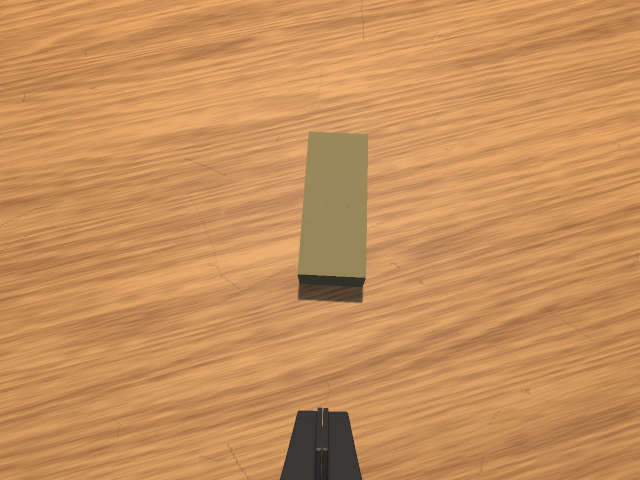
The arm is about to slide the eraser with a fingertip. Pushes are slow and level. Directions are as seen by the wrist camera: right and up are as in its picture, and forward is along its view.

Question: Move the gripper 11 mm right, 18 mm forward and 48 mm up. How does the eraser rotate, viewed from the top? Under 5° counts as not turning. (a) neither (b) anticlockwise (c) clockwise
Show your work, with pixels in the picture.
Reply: The push goes from (322, 426) to (355, 249).
In the picture, it goes mostly up.
The center of mass is at (334, 206).
The push's line passes right of the center of mass.
Pushing up, right of the center of mass, turns it counterclockwise.
Answer: b
